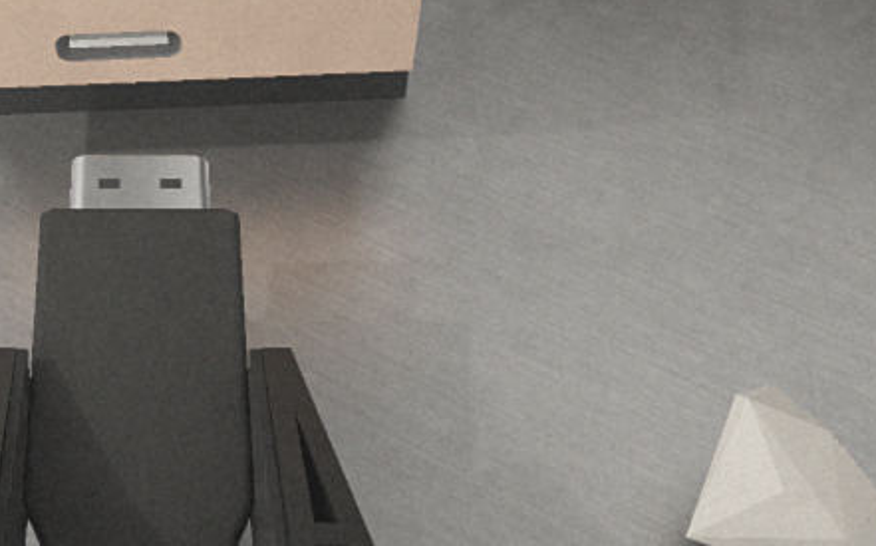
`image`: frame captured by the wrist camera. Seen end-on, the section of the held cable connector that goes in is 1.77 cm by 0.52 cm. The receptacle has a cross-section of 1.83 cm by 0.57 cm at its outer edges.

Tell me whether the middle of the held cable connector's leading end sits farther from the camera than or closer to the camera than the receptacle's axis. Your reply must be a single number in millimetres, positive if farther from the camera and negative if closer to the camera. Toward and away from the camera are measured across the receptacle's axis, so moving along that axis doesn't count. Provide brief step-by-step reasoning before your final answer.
Tip at (140, 164), receptacle at (118, 46)
Gap along the axis ≈ 21.3 mm
Pushed straight in, it lands at (140, 45)
Its miss has a component of 1.3 px closer to the camera
Scale that way ≈ 4.76 px/mm
Offset = 1.3 / 4.76 = 0.3 mm
=> -0.3
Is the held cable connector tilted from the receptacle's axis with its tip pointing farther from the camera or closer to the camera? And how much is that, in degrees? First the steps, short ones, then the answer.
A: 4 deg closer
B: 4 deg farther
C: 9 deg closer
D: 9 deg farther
If it were straight, the held cable connector would be seen about 52° from end-on
It's seen about 61° from end-on
Its tail end leans 61 - 52 = 9° farther from the camera, so its tip points closer to the camera
=> C
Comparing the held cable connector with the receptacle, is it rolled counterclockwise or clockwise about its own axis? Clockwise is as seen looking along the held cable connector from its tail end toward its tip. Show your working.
Across its tip, its midline runs from (72, 164) to (208, 164)
Matched to the receptacle, that would run from (72, 166) to (208, 162)
So it's rolled about 4° clockwise
=> Clockwise
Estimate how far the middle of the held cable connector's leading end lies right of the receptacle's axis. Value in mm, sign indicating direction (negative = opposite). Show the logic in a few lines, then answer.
Tip at (140, 164), receptacle at (118, 46)
Gap along the axis ≈ 21.3 mm
Pushed straight in, it lands at (140, 45)
Its miss has a component of 21.9 px right
Scale that way ≈ 6.94 px/mm
Offset = 21.9 / 6.94 = 3.2 mm
=> +3.2
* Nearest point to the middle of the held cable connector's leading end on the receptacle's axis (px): (116, 165)
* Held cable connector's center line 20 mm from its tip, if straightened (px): (140, 300)
